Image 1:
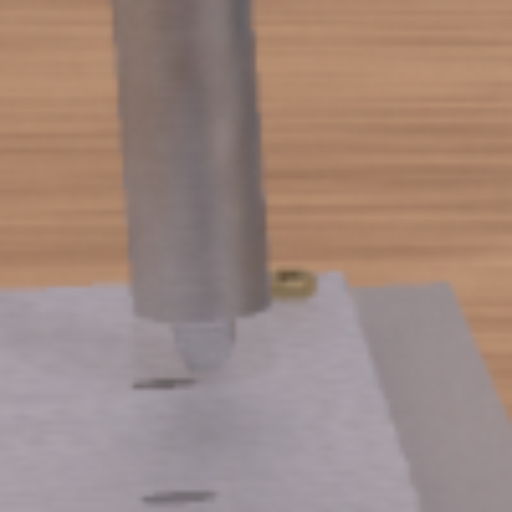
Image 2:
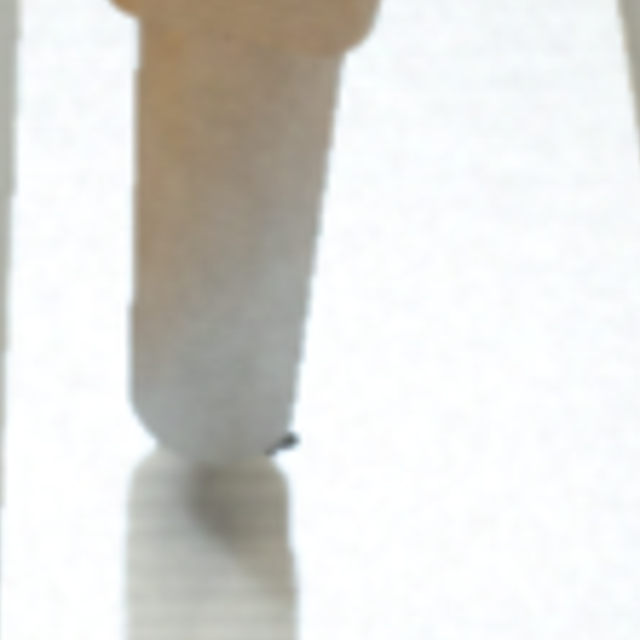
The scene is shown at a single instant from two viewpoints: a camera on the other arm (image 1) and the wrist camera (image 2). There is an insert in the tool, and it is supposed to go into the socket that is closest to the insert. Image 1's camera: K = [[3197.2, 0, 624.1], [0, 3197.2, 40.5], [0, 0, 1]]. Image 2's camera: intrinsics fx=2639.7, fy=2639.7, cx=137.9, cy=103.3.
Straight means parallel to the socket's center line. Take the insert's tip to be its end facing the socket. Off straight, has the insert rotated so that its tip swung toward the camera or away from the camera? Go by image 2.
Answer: Away from the camera
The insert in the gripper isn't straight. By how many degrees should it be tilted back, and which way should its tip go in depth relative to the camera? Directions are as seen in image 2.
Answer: 4°, tip toward the camera
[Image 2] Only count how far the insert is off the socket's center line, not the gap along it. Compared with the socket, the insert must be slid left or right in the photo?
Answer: Right
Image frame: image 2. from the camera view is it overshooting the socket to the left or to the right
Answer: to the left
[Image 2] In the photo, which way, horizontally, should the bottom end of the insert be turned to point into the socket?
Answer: Right
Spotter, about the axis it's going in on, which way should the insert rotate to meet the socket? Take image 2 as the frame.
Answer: Counterclockwise
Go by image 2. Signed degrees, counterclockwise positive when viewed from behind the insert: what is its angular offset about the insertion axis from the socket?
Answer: -13
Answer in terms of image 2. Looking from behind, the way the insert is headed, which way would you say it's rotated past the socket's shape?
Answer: Clockwise.
